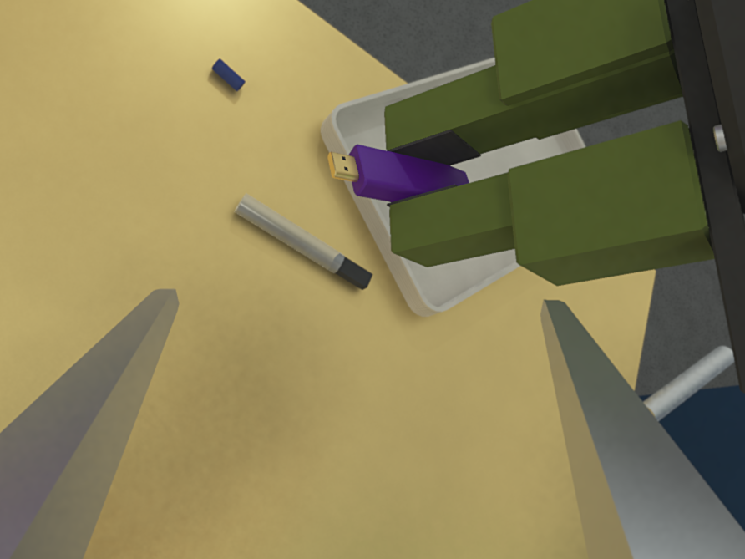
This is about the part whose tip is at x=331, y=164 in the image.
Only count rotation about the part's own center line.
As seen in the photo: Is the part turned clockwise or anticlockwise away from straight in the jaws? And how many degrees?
19 deg anticlockwise

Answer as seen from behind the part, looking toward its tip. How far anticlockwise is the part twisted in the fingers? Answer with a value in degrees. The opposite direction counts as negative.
-19

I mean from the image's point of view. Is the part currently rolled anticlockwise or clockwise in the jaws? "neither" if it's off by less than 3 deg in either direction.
Anticlockwise
